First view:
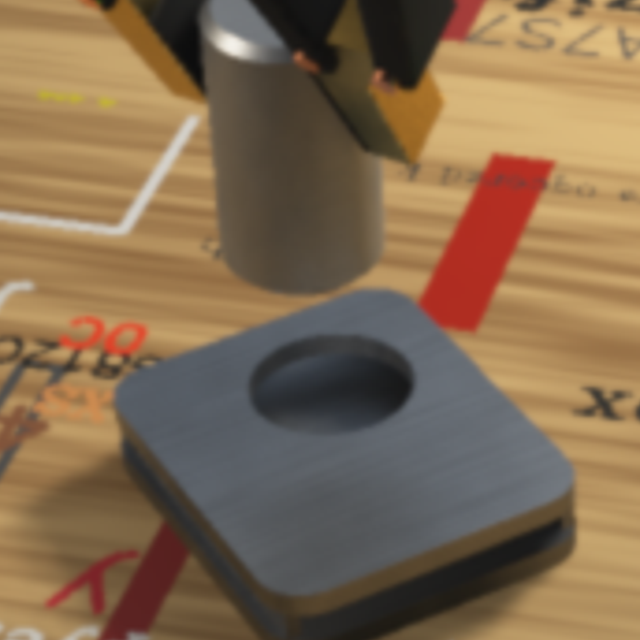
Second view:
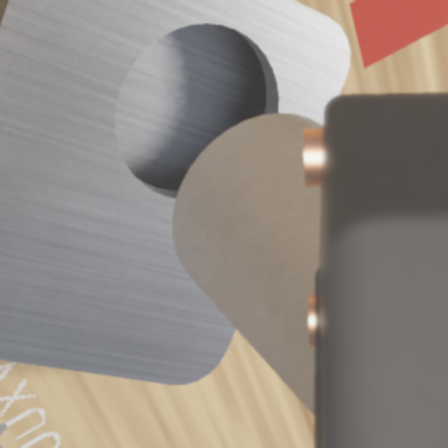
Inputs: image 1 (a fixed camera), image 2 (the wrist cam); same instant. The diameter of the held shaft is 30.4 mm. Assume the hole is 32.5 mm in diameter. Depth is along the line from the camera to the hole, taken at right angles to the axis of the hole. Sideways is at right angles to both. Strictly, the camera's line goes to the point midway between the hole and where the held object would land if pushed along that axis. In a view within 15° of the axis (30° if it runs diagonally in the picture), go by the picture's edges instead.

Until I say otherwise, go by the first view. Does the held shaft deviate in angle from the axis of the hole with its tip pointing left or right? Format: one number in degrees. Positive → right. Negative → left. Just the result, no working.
-2

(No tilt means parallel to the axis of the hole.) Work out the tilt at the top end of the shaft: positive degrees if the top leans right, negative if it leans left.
+2°

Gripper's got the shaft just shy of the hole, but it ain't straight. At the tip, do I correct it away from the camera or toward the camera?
Toward

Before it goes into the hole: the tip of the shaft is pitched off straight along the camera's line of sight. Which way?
Away from the lens

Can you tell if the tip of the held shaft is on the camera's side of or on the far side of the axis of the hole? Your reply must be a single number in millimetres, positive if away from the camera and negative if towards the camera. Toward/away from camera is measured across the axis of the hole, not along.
-6.8
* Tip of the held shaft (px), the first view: [303, 251]
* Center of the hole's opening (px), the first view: [331, 383]
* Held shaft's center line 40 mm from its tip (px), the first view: [291, 67]
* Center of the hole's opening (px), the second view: [200, 115]
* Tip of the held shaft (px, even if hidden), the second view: [259, 204]
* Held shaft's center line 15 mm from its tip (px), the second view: [308, 247]
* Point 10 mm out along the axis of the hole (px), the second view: [225, 132]
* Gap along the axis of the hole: 35.6 mm
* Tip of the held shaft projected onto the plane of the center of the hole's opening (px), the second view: [165, 132]
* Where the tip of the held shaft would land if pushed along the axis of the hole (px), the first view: [319, 406]
